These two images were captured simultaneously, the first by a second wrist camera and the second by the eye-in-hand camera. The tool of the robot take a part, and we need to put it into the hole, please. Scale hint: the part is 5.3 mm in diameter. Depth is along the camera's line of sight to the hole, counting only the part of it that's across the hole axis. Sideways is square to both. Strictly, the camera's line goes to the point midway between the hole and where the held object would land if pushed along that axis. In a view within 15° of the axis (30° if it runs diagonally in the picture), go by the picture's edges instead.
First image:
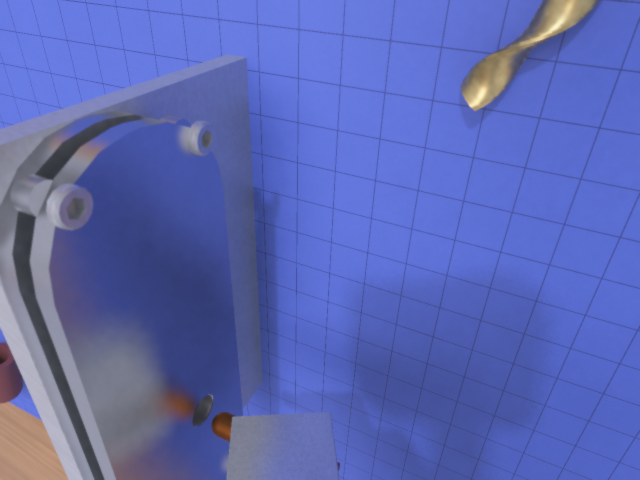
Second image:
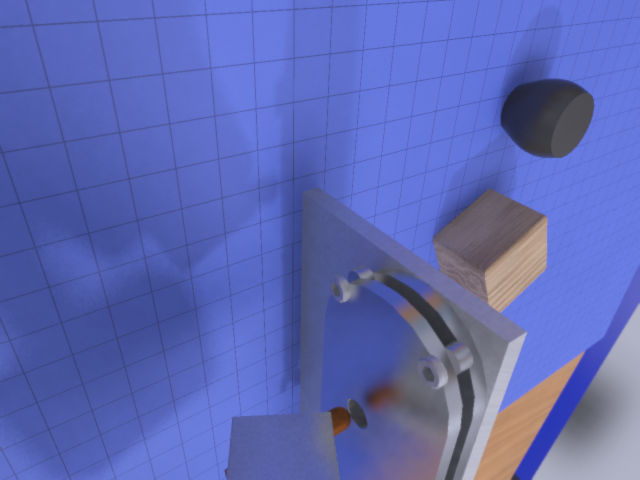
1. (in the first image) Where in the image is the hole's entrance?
(203, 410)
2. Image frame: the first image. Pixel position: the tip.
(213, 420)
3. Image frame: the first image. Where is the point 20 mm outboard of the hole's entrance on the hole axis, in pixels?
(283, 448)
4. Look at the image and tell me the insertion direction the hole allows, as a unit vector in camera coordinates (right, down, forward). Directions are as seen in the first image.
[-0.90, -0.26, 0.34]
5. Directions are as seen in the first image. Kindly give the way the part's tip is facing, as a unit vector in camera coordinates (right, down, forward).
[-0.90, -0.26, 0.34]
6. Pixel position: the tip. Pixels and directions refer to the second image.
(348, 413)
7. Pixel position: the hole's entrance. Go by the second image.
(357, 414)
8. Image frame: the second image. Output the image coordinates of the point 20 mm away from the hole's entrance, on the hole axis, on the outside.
(281, 458)
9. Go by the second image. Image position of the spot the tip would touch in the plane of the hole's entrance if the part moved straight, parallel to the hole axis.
(357, 408)
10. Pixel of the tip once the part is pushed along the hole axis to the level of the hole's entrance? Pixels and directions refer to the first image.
(204, 415)
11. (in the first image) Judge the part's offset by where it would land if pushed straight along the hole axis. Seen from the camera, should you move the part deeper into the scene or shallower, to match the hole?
Shallower
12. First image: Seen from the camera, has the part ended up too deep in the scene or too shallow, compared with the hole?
Too deep
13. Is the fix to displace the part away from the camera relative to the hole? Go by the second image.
Yes
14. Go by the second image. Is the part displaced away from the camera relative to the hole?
No
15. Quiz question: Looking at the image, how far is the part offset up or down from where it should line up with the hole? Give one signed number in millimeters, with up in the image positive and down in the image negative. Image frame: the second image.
+1.0 mm
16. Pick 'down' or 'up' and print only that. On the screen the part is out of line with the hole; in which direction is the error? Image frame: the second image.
up
